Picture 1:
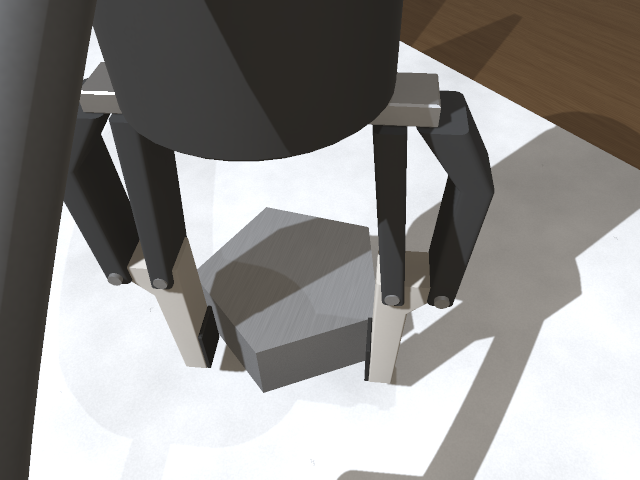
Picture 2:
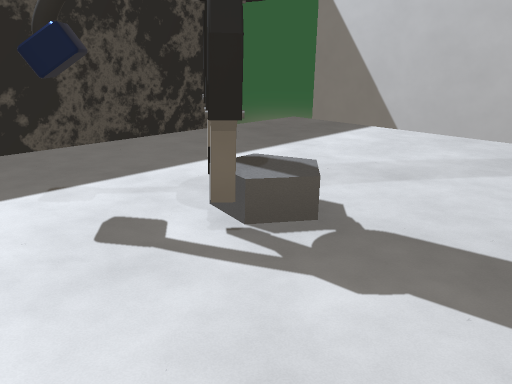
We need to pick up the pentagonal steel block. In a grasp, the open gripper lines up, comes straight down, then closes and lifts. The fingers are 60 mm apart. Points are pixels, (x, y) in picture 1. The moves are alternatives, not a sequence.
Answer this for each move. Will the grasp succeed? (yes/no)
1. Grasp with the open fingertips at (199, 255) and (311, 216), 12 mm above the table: no
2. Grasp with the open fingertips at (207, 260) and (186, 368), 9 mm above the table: no
